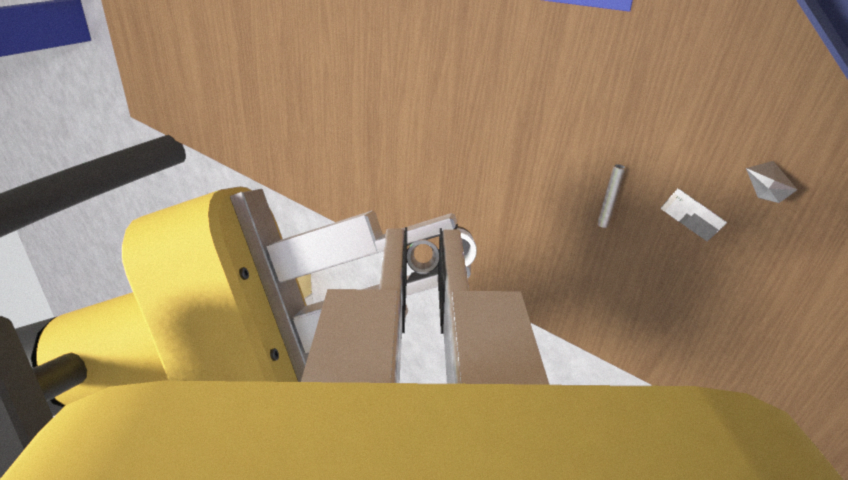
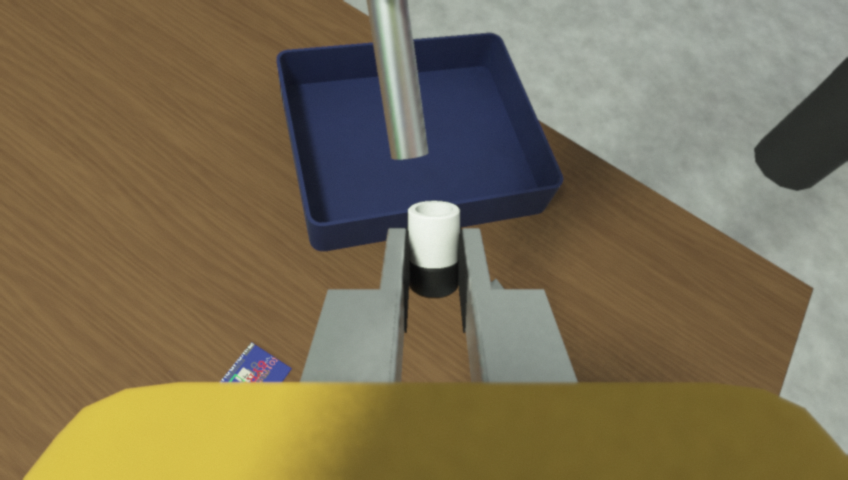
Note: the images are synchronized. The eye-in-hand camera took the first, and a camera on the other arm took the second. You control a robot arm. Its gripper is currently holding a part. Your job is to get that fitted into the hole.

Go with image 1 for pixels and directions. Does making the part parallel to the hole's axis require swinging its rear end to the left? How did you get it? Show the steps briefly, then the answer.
Leading end at (423, 253)
30 mm back along its center line: (423, 255)
If it were straight, that would be at (420, 270)
The difference has a component of 3.1 px to the right
At about 3.4 px/mm, that's 3.1 / 3.4 = 0.9 mm
Its rear end leans asin(0.9 / 30) = 2° that way, so its leading end points to the left
So: Yes
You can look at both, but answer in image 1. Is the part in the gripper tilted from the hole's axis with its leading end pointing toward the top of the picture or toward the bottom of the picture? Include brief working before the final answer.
Leading end at (423, 253)
30 mm back along its center line: (423, 255)
If it were straight, that would be at (420, 270)
The difference has a component of 14.9 px toward the top of the picture
At about 3.35 px/mm, that's 14.9 / 3.35 = 4.4 mm
Its rear end leans asin(4.4 / 30) = 8° that way, so its leading end points toward the bottom of the picture
So: Down
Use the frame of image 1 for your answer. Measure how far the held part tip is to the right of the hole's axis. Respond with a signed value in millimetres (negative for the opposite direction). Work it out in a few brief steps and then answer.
Leading end at (423, 253), hole at (458, 250)
Gap along the axis ≈ 17.5 mm
Pushed straight in, it lands at (424, 245)
Its miss has a component of 34.0 px to the left
Scale that way ≈ 2.62 px/mm
Offset = 34.0 / 2.62 = 13.0 mm
So: -13.0
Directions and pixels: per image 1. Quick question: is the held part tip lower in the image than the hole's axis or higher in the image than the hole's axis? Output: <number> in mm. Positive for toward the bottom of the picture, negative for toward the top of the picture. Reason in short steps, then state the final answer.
Leading end at (423, 253), hole at (458, 250)
Gap along the axis ≈ 17.5 mm
Pushed straight in, it lands at (424, 245)
Its miss has a component of 4.9 px toward the top of the picture
Scale that way ≈ 2.59 px/mm
Offset = 4.9 / 2.59 = 1.9 mm
So: -1.9
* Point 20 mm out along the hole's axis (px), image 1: (460, 260)
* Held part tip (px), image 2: (409, 155)
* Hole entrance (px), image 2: (433, 208)
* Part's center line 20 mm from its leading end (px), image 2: (396, 66)
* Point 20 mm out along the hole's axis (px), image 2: (434, 134)
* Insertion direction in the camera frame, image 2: [0.00, 0.93, 0.38]
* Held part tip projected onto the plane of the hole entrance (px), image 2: (411, 224)
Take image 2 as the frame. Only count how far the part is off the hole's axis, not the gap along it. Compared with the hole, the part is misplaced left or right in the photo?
Left
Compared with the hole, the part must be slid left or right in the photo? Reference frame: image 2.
Right
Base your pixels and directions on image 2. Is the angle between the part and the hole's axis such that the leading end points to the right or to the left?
Right
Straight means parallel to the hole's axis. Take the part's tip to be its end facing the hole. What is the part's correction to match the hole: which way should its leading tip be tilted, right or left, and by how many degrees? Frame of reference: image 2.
Left, 8 degrees
